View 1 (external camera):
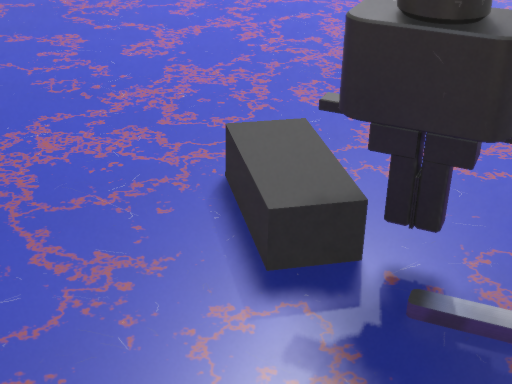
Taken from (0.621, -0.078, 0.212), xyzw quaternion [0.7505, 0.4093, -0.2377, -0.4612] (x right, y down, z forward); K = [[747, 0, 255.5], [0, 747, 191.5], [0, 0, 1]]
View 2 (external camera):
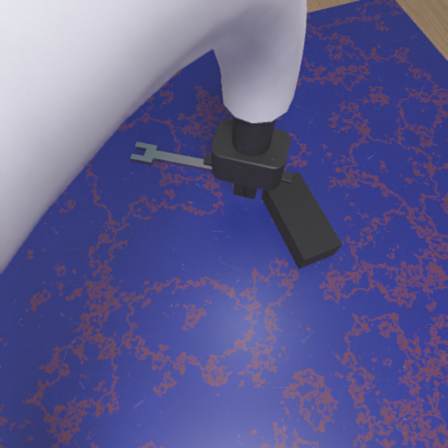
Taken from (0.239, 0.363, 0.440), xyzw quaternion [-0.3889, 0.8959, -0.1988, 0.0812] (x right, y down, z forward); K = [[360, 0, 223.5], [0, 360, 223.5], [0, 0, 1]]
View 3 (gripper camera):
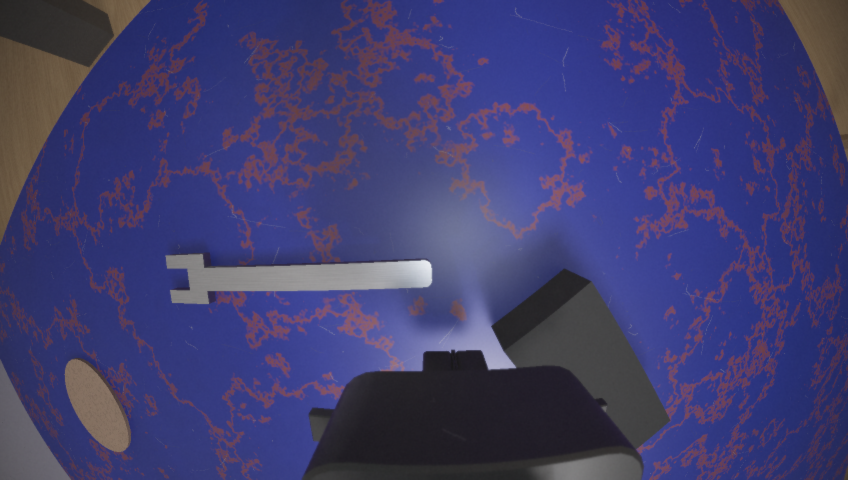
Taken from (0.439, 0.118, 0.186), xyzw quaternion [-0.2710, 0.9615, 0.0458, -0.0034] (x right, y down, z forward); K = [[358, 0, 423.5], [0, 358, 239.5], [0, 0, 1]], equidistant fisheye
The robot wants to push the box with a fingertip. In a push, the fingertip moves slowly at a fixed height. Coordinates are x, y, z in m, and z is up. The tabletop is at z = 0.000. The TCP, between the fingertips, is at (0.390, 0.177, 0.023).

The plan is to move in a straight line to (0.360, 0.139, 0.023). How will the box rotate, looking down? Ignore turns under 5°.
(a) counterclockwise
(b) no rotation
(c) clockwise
c

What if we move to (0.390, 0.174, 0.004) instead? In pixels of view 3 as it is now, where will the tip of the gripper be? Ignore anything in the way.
(453, 344)

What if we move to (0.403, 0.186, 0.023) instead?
(421, 365)

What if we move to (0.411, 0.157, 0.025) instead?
(438, 309)

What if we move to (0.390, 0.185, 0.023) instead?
(443, 375)

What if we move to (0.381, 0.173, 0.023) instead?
(472, 365)
